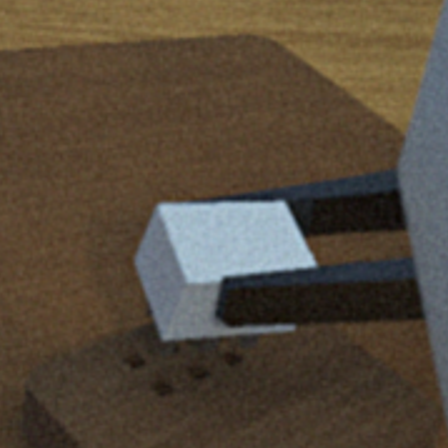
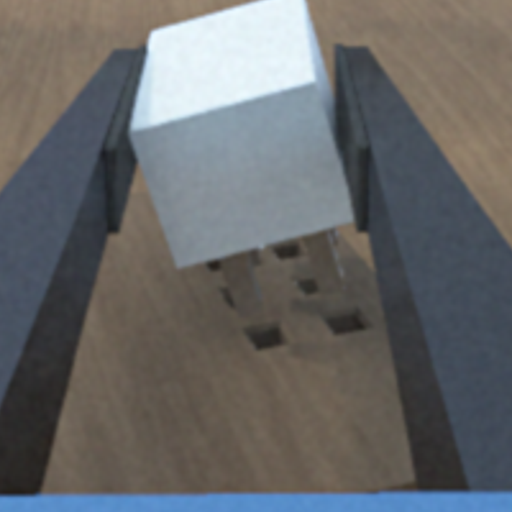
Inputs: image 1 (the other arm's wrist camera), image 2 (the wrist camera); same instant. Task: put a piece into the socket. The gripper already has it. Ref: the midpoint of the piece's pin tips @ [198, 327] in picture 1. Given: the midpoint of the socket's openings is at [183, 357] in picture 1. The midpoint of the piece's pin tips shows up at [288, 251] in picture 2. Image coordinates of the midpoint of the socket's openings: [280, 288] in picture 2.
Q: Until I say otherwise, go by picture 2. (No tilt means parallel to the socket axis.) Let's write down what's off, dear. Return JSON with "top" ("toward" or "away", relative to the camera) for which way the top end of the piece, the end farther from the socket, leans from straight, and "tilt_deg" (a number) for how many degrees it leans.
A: {"top": "toward", "tilt_deg": 4}
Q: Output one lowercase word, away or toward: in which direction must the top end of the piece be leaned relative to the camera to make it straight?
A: away
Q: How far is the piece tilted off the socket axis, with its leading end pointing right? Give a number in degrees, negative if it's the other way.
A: 16
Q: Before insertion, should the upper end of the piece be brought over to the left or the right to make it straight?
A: right
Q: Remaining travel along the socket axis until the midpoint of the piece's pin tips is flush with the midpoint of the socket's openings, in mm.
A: 8 mm
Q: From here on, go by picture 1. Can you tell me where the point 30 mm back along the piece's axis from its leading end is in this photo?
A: [234, 249]
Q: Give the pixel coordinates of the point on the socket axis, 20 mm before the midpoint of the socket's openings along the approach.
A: [194, 292]
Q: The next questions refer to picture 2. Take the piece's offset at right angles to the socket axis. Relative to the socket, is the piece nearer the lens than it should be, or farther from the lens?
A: Nearer
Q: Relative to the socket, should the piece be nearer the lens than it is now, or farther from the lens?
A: Farther
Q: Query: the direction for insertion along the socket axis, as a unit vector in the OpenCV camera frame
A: [0.01, 0.97, 0.23]
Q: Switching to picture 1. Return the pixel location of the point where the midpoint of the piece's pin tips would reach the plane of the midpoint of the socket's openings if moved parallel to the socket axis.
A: [194, 352]
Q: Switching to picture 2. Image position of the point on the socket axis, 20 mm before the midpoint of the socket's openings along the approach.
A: [279, 169]
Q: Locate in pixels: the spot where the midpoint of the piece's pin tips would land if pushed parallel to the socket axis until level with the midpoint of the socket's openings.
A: [288, 300]
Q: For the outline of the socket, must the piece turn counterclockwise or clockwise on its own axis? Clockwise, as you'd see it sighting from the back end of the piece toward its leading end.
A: counterclockwise
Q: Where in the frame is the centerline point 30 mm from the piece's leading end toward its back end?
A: [231, 76]
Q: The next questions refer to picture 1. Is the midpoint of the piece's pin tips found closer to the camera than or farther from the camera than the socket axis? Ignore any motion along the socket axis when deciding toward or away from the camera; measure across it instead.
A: farther
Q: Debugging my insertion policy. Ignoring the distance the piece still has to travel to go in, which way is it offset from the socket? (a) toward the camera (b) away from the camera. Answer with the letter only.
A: b
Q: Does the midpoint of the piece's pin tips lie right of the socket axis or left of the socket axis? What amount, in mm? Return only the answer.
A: right, 3 mm
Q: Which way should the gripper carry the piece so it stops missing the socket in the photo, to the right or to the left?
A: It should carry it to the left.
